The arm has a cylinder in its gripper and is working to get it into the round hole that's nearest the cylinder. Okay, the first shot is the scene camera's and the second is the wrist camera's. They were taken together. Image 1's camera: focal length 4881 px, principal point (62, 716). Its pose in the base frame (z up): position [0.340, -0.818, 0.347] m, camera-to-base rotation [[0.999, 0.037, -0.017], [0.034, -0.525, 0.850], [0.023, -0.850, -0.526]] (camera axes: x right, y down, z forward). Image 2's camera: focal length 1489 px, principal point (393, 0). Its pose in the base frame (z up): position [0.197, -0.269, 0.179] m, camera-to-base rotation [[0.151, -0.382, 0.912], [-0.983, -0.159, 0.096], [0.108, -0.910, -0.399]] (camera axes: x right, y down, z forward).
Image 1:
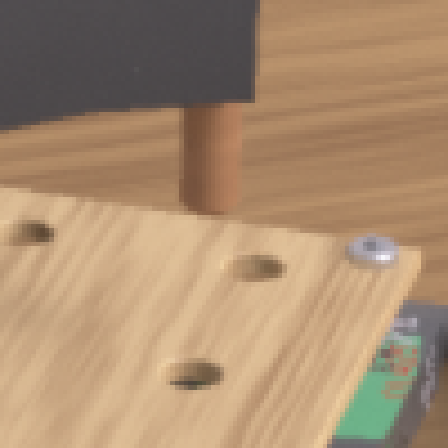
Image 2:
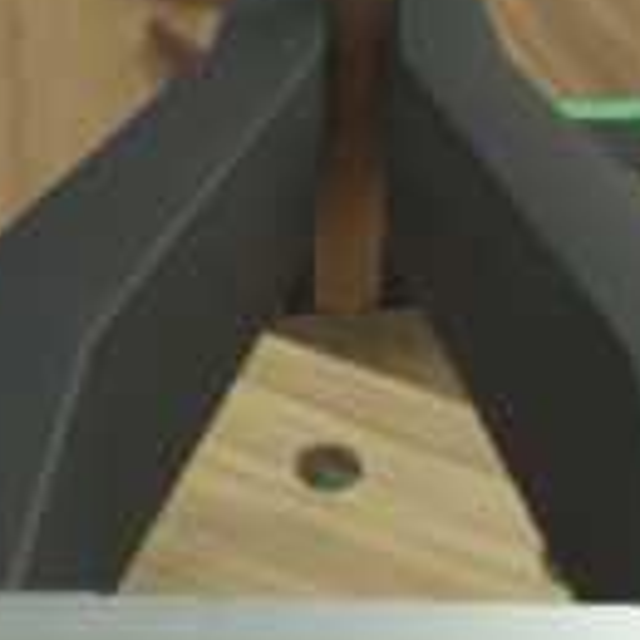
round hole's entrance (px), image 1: (190, 372)
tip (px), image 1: (209, 208)
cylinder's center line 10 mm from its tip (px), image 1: (211, 135)
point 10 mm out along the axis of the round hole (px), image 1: (193, 304)
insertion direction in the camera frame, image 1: [-0.02, 0.85, 0.53]
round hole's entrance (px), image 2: (327, 466)
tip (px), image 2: (345, 302)
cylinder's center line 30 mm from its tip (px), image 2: (355, 79)
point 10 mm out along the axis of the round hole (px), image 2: (335, 402)
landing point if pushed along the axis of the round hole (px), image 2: (327, 457)
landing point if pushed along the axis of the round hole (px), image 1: (202, 371)

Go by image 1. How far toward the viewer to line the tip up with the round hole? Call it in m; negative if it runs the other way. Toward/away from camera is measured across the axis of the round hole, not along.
0.0004

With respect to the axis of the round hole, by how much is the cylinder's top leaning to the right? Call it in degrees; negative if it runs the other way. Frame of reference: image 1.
0

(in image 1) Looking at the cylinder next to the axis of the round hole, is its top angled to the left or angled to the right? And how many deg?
0°

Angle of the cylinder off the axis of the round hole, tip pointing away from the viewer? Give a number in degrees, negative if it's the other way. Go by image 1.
-3
